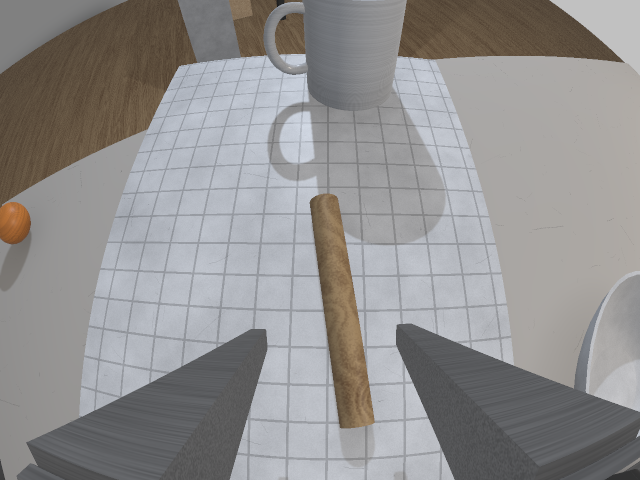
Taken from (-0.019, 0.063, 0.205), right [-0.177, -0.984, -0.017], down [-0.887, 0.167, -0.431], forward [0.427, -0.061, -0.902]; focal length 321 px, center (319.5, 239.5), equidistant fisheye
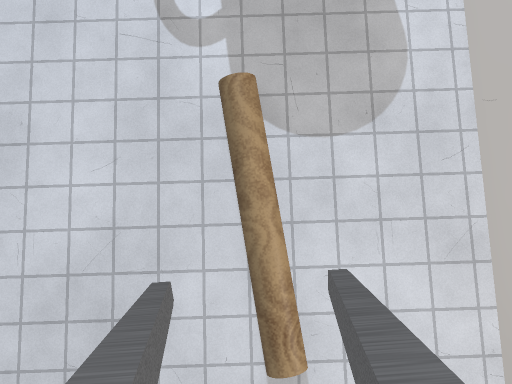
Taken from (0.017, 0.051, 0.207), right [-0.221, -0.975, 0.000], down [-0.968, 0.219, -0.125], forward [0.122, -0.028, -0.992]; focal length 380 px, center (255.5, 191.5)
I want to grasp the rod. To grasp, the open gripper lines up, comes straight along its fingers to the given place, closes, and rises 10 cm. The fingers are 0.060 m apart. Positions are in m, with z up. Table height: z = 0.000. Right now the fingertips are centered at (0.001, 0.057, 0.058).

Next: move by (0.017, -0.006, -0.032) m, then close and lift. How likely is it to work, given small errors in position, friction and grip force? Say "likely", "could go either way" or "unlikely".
unlikely

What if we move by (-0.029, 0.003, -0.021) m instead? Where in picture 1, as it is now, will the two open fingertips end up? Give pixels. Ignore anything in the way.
(276, 398) and (393, 393)

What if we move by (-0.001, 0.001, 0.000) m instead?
(265, 339) and (395, 335)

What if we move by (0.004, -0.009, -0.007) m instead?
(286, 330) and (408, 325)
